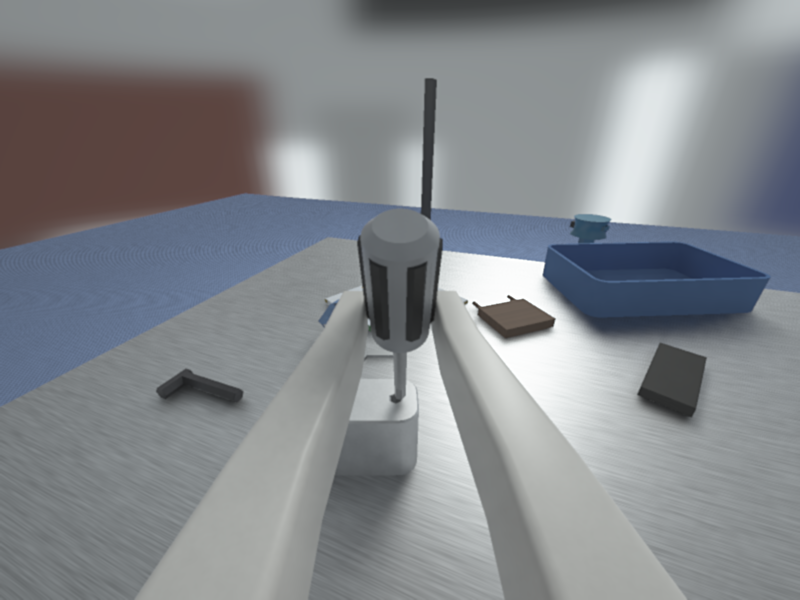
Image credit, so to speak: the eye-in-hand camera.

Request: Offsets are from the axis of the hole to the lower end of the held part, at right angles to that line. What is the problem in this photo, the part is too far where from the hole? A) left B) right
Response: B
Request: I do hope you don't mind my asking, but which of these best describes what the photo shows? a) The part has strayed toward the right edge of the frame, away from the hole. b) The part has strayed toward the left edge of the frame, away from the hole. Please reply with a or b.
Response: a
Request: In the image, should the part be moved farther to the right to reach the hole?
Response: No
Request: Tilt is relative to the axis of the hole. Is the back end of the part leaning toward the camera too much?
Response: Yes
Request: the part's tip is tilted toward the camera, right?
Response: no
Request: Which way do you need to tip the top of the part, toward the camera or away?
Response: away
